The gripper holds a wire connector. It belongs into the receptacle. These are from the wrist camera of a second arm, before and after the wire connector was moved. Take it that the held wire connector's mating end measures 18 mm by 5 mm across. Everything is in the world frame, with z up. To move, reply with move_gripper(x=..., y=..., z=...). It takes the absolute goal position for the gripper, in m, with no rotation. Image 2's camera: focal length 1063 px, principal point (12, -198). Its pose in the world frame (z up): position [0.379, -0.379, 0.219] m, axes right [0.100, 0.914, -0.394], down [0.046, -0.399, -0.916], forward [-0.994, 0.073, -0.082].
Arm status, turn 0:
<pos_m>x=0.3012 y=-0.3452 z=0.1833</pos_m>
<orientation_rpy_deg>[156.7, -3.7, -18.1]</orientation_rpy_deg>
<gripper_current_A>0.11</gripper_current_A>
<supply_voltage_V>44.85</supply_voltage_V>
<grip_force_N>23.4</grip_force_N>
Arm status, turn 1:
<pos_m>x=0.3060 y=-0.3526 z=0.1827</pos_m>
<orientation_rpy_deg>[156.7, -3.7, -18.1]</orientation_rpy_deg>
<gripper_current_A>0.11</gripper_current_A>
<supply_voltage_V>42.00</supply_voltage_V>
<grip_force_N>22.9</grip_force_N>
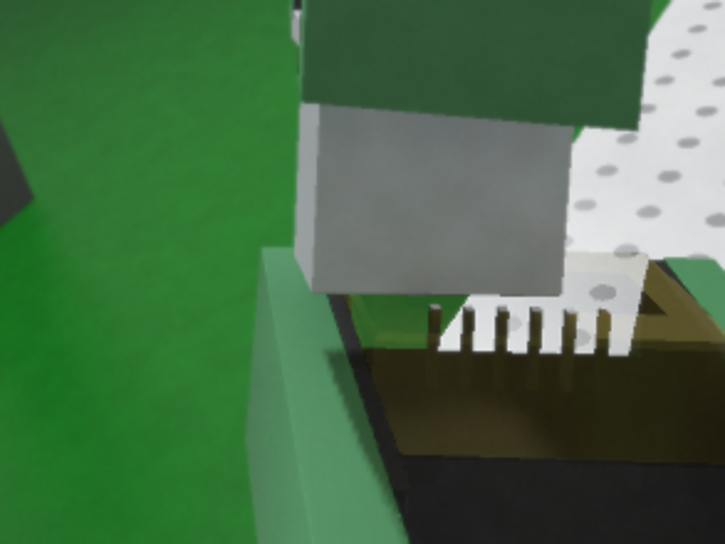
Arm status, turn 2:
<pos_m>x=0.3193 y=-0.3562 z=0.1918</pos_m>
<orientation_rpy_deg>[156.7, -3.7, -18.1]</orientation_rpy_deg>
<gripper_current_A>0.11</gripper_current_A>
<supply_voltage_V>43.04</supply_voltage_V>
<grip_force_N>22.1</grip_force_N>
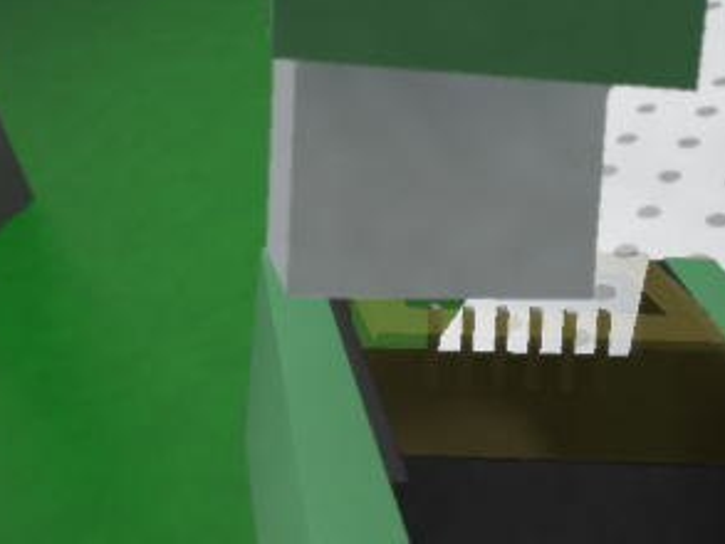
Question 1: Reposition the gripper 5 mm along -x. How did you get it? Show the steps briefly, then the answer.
Now at x=0.3193 y=-0.3562 z=0.1918
Move by x=-0.0050 y=0.0000 z=0.0000
x: 0.3193 - 0.0050 = 0.3143
y: -0.3562 + 0.0000 = -0.3562
z: 0.1918 + 0.0000 = 0.1918
Answer: move_gripper(x=0.3143, y=-0.3562, z=0.1918)
